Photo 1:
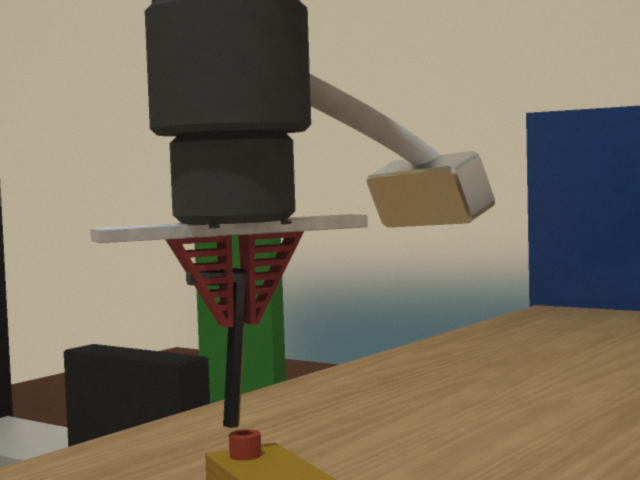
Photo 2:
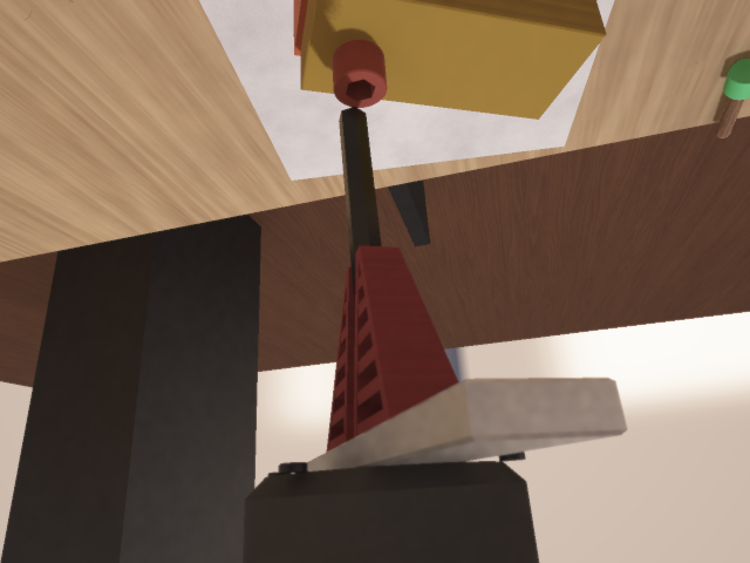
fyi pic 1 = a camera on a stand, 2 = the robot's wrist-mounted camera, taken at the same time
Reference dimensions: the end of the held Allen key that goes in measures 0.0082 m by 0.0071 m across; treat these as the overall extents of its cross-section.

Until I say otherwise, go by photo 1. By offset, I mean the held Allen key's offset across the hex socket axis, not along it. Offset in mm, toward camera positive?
0.9 mm

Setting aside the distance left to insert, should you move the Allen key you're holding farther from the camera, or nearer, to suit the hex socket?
Farther

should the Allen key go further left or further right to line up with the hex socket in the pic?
further right

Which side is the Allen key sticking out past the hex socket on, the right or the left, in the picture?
left

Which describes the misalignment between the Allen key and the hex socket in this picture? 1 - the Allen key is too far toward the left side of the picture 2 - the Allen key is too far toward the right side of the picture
1

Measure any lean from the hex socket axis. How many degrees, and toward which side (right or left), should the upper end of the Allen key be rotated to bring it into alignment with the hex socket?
5° to the left

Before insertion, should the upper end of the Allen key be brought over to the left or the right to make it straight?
left

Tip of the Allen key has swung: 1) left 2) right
1
